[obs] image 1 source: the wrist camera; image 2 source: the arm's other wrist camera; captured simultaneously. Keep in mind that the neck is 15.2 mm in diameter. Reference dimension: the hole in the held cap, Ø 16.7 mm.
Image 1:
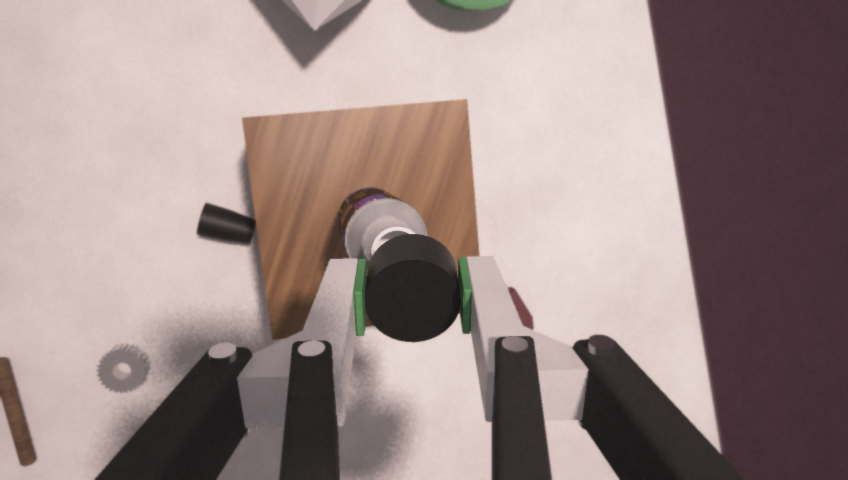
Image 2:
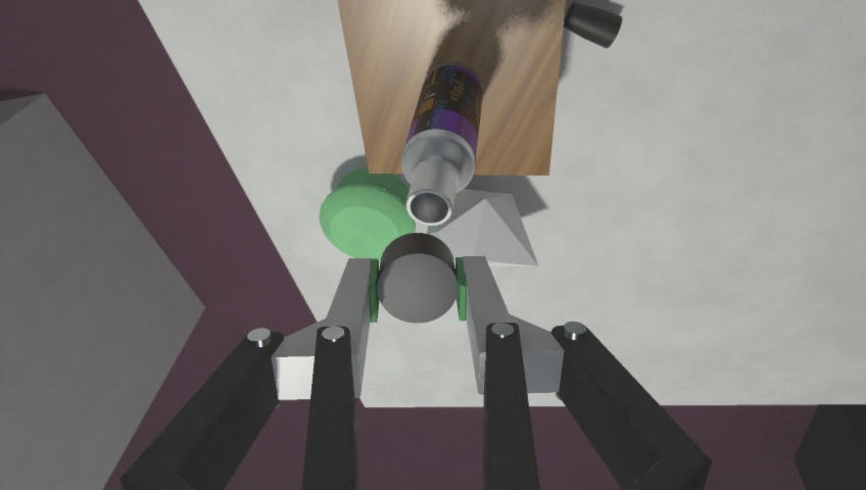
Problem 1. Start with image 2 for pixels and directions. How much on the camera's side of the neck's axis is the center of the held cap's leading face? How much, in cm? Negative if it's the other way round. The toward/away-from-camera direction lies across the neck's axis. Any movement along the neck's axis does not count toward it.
+0.06
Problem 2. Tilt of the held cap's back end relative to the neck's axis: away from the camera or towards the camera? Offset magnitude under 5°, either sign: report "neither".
Towards
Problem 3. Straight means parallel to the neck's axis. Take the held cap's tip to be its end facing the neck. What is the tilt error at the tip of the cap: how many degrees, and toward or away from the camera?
18° away from the camera
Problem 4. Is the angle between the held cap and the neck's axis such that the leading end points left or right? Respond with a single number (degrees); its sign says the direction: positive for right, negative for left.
-6
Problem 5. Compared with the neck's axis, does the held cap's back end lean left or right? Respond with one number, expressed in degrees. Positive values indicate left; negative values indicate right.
-6
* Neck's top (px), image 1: (397, 252)
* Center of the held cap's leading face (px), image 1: (412, 273)
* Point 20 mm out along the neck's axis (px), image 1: (408, 265)
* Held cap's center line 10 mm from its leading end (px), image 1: (412, 294)
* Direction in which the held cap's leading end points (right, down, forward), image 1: [-0.03, -0.44, 0.90]
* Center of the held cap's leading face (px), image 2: (417, 265)
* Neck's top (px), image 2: (429, 208)
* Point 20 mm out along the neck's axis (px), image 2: (420, 250)
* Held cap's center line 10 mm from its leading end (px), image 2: (417, 283)
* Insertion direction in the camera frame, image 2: [0.12, -0.68, 0.73]
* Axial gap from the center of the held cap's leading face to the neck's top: 2.68 cm
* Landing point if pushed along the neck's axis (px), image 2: (429, 207)
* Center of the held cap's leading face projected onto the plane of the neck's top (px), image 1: (397, 254)
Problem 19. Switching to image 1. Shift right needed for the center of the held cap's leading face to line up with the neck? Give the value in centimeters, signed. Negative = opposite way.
0.00
